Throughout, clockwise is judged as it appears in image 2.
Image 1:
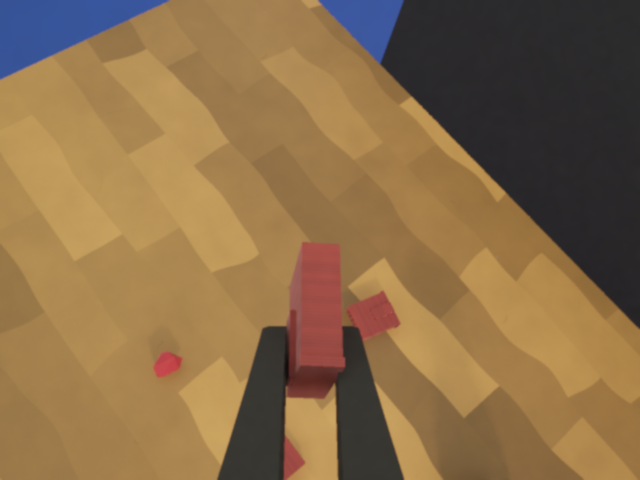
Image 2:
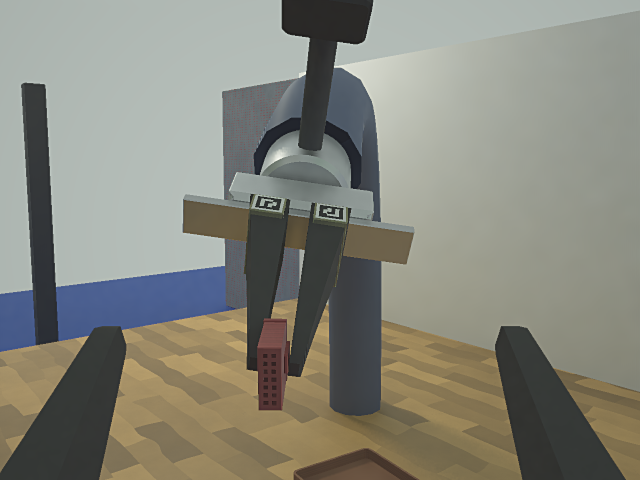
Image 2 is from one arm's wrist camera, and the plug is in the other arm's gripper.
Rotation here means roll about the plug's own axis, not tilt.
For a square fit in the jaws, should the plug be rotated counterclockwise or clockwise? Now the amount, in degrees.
clockwise, 8 deg

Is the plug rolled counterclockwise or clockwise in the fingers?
counterclockwise
